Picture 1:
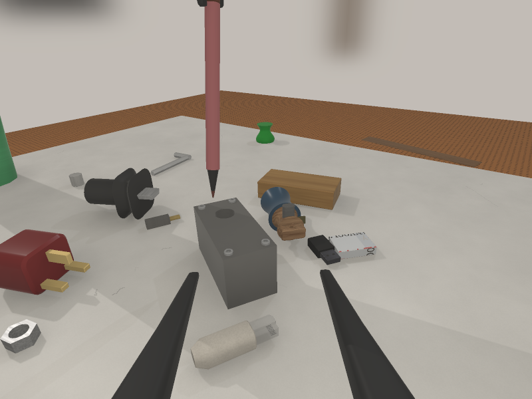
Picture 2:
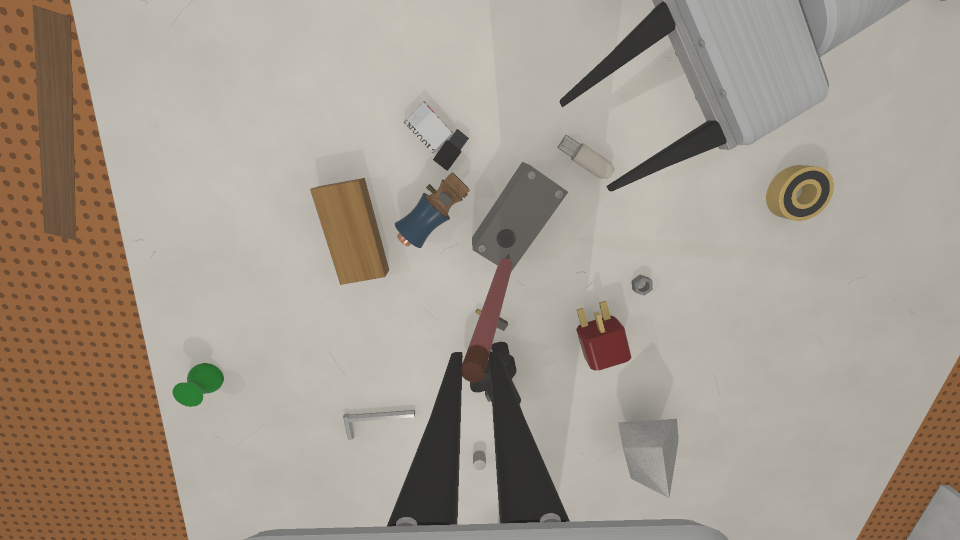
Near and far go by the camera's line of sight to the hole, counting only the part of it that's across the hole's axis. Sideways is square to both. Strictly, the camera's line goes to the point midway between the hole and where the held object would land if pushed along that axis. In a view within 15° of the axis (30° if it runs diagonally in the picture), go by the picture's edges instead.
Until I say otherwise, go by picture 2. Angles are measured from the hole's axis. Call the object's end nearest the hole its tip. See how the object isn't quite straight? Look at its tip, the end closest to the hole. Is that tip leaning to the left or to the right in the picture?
Right

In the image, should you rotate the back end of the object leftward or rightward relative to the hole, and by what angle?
Rightward, 12.2°

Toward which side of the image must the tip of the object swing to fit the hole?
Left

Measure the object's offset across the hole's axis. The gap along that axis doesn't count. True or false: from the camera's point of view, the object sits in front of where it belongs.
False
